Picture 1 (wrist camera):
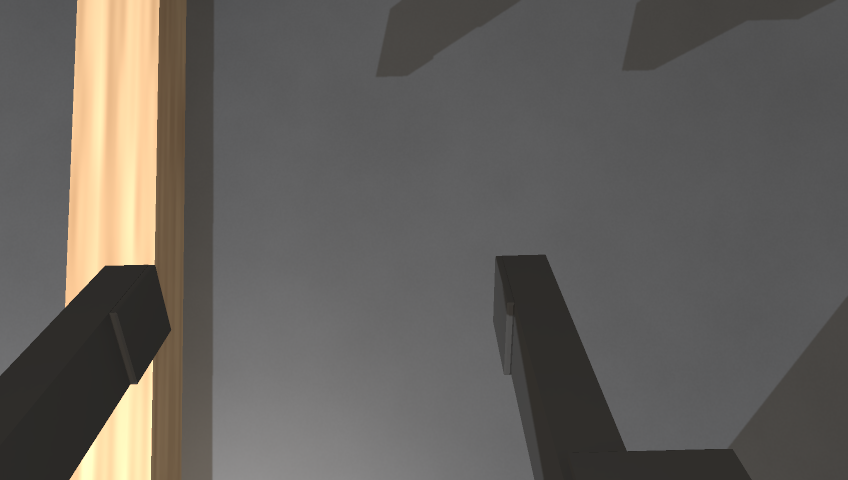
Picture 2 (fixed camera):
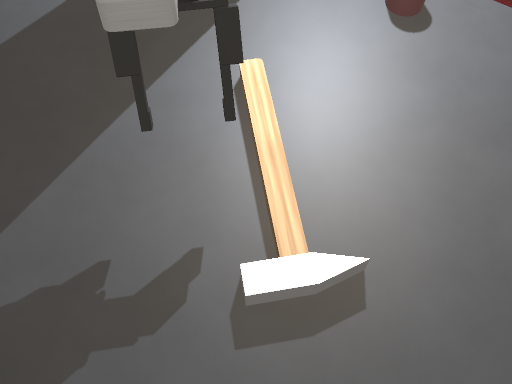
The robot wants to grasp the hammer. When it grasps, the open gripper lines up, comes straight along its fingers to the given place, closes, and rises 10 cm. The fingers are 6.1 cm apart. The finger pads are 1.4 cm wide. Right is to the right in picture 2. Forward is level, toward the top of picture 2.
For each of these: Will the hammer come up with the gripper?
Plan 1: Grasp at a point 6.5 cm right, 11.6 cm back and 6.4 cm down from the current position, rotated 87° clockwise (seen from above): Yes
